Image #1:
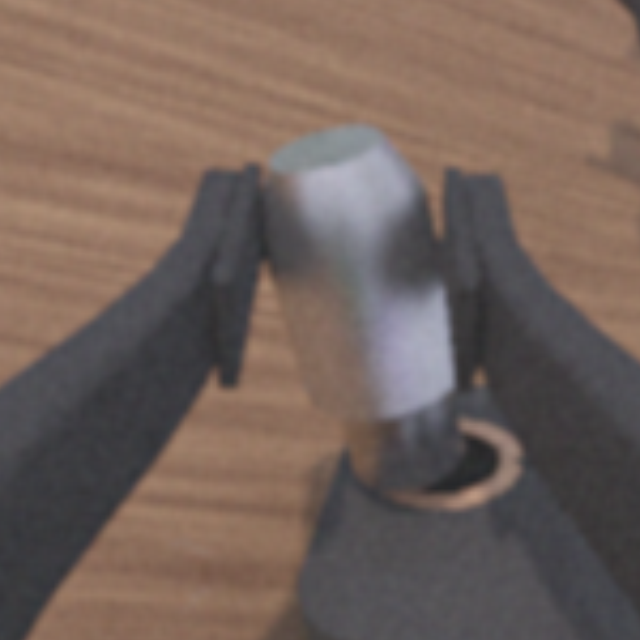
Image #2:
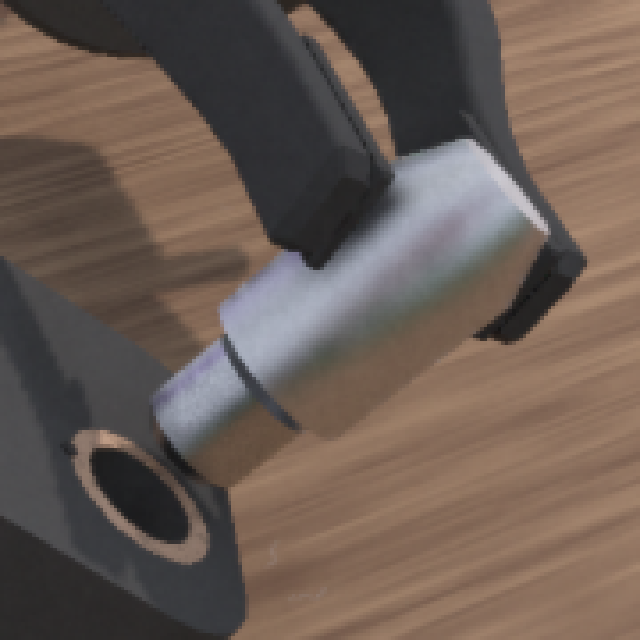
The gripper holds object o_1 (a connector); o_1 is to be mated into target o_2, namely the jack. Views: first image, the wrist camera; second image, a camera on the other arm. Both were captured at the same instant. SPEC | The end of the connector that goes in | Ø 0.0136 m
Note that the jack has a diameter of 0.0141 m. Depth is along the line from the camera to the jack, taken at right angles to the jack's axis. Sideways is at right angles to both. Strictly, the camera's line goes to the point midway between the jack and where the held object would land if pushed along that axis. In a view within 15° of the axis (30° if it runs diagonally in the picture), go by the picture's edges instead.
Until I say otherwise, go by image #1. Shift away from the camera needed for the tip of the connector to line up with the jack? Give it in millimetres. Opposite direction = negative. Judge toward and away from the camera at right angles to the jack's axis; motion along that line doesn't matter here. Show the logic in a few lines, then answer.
Image #1: tip at [413, 468], jack at [447, 462]
Image #2: tip at [180, 450], jack at [140, 494]
Let g be the gap along the axis, d the offset away from image #1's camera, and s the offset to the right in image #1
s ≈ -4.2 mm
In image #1 it looks -0.3 mm out along the axis: 0.81 g + 0.59 d + 0.01 s = -0.3
In image #2 it looks 6.5 mm out along the axis: 0.91 g - 0.32 d - 0.26 s = 6.5
Solving: g = 3.9 mm, d = -5.8 mm
=> +5.8
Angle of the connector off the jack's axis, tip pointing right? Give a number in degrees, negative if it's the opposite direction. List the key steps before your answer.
Tip at [413, 468]
30 mm back along its center line: [352, 250]
If it were straight, that would be at [386, 245]
The difference has a component of 34.0 px left
At about 9.16 px/mm, that's 34.0 / 9.16 = 3.7 mm
Its tail end leans asin(3.7 / 30) = 7° that way, so its tip points right
=> +7
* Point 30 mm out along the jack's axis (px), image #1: [424, 250]
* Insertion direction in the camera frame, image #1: [0.06, 0.93, 0.37]
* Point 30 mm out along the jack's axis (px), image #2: [341, 295]
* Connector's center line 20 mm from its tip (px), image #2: [325, 333]
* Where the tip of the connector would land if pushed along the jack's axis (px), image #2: [157, 473]
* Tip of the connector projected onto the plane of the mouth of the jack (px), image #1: [416, 493]
